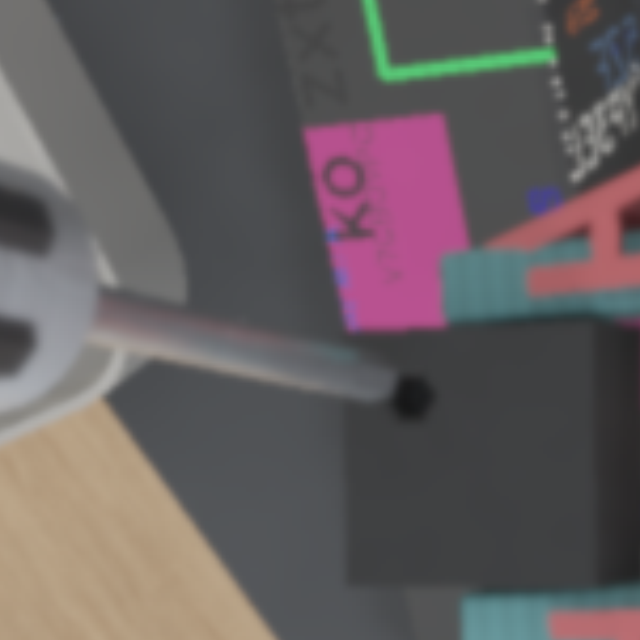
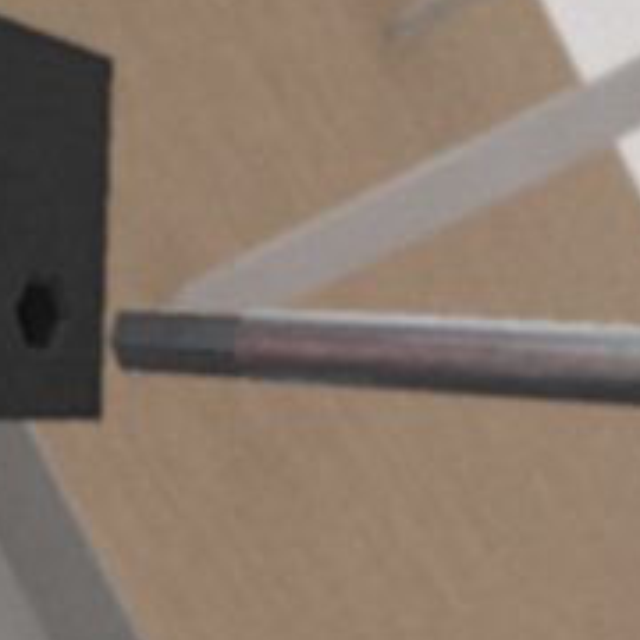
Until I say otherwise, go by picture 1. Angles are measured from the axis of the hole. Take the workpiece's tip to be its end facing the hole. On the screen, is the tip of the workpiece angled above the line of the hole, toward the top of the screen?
No

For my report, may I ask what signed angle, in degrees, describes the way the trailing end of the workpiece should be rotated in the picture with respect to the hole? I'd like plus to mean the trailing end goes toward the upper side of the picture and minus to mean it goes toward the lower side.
-4°

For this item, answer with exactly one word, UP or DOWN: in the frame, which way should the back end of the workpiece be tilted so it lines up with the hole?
DOWN

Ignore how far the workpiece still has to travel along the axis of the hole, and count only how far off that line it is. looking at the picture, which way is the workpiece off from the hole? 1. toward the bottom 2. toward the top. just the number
2

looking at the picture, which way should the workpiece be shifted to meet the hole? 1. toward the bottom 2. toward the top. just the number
1

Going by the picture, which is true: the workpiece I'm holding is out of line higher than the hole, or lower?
higher

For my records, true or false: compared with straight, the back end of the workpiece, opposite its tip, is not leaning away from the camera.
True

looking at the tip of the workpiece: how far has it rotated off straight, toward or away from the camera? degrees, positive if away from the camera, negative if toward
+2°

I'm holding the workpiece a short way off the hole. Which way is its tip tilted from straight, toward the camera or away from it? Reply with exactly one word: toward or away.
away

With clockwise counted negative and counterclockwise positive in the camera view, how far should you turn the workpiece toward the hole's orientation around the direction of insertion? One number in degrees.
-13°

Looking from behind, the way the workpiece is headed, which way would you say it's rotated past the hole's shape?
Counterclockwise.
